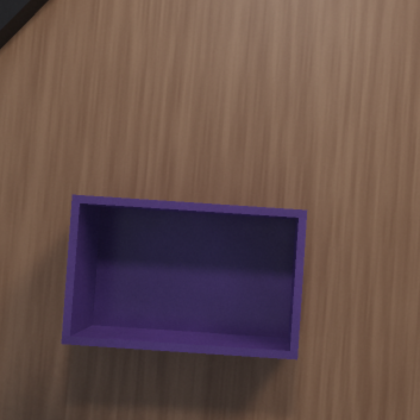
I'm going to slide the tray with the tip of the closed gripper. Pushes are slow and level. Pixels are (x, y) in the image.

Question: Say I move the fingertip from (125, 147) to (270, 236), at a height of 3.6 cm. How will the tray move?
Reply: It slides, and turns clockwise by about 15° (seen from above).
